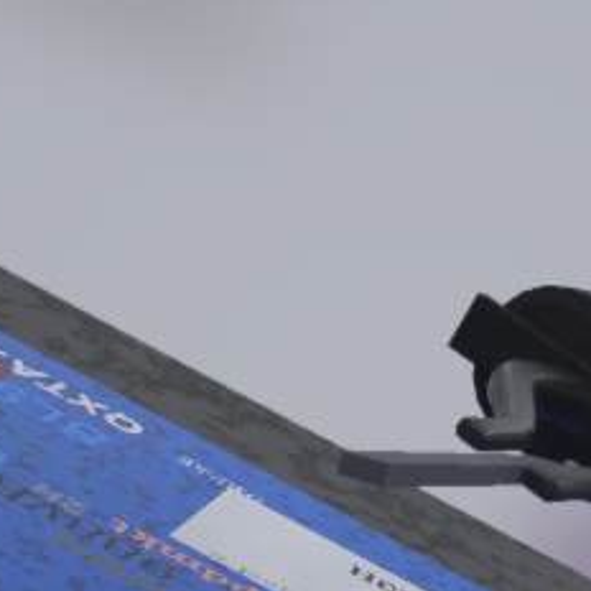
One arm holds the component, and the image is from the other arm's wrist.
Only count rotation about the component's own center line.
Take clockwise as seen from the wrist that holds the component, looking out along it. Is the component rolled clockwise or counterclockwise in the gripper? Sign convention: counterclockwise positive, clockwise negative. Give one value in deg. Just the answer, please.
-19.5
